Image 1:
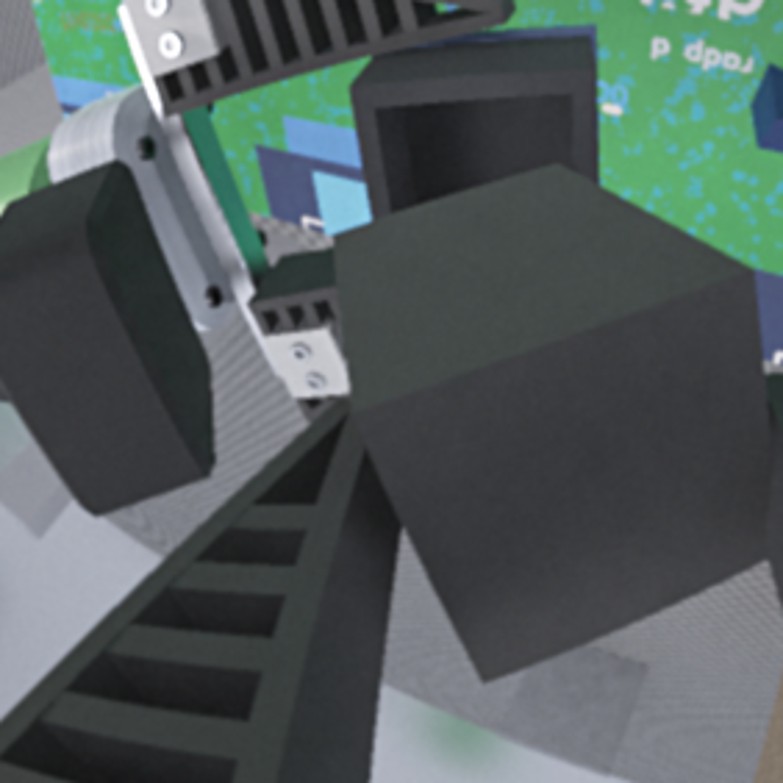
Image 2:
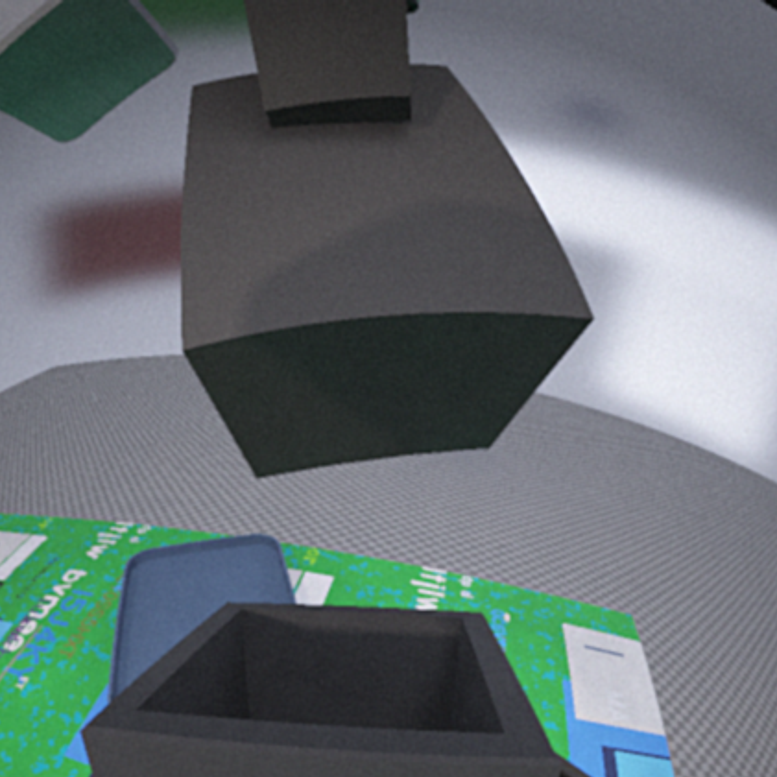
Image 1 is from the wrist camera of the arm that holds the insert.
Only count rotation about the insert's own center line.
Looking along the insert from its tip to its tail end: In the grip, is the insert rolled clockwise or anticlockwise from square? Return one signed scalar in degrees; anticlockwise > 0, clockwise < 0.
-9.7
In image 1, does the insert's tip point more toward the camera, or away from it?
Away
